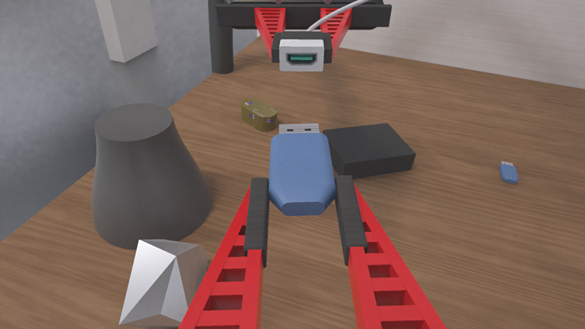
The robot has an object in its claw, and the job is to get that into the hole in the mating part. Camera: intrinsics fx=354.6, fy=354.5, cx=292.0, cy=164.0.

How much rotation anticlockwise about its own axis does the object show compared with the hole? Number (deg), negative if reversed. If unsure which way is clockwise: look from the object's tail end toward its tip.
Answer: 1
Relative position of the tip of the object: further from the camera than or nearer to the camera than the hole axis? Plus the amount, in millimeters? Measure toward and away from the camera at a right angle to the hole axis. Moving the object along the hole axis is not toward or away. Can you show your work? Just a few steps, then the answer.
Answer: Tip at [298, 128], hole at [301, 59]
Gap along the axis ≈ 68.3 mm
Pushed straight in, it lands at [301, 56]
Its miss has a component of 2.9 px nearer to the camera
Scale that way ≈ 1.88 px/mm
Offset = 2.9 / 1.88 = 1.5 mm
Answer: nearer, 1.5 mm
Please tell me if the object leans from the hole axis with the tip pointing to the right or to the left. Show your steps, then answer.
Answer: Tip at [298, 128]
30 mm back along its center line: [301, 183]
If it were straight, that would be at [296, 183]
The difference has a component of 5.0 px to the right
At about 3.37 px/mm, that's 5.0 / 3.37 = 1.5 mm
Its tail end leans asin(1.5 / 30) = 3° that way, so its tip points to the left
Answer: left
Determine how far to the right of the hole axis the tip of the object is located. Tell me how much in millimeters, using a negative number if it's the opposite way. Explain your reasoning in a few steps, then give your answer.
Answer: Tip at [298, 128], hole at [301, 59]
Gap along the axis ≈ 68.3 mm
Pushed straight in, it lands at [301, 56]
Its miss has a component of 0.3 px to the left
Scale that way ≈ 1.94 px/mm
Offset = 0.3 / 1.94 = 0.2 mm
Answer: -0.2
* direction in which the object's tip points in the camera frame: [-0.02, -0.62, 0.78]
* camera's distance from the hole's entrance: 19.1 cm
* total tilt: 3 degrees
